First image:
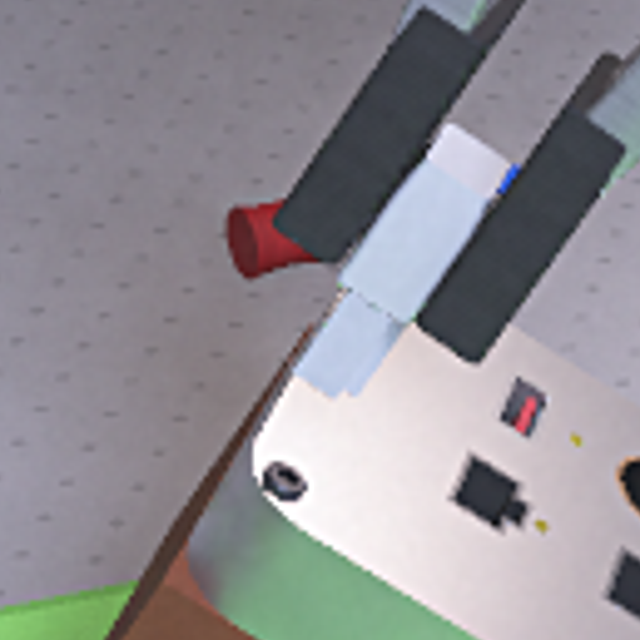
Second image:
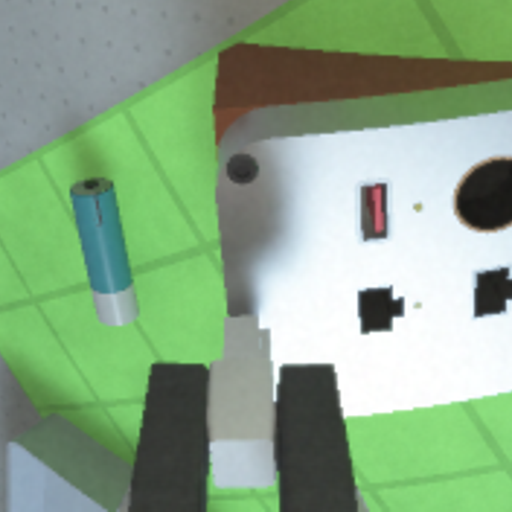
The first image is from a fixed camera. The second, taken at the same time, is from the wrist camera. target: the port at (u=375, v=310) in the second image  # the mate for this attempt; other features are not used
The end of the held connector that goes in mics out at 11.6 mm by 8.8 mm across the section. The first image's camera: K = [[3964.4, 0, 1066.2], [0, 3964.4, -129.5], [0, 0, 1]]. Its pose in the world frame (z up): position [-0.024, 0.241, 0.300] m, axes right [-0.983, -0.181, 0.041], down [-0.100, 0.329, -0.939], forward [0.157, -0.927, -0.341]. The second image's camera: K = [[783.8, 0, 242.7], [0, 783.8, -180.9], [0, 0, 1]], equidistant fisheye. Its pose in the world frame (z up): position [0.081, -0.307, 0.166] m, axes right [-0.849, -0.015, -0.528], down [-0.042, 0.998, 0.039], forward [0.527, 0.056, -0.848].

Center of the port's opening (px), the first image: (486, 492)
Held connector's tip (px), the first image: (325, 367)
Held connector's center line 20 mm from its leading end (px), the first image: (403, 255)
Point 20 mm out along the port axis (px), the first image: (565, 383)
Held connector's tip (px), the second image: (243, 337)
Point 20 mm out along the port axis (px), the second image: (392, 370)
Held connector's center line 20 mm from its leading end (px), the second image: (243, 401)
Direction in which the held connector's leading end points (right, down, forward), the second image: [0.00, 0.00, 1.00]
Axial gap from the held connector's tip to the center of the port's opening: 4 mm
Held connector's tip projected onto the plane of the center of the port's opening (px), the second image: (243, 327)
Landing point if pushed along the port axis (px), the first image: (311, 388)
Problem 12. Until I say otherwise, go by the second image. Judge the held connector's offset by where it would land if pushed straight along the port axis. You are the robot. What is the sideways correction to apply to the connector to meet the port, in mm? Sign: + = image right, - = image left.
+27 mm
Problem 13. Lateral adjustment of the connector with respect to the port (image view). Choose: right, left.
Right
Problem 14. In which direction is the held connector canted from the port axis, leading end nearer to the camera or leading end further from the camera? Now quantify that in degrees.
0°
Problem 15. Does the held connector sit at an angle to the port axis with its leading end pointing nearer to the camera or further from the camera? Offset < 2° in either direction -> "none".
none
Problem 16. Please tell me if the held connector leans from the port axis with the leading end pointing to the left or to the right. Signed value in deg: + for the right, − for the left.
0
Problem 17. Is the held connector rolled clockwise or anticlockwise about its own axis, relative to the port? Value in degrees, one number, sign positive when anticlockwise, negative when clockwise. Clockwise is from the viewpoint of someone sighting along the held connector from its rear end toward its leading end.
-1
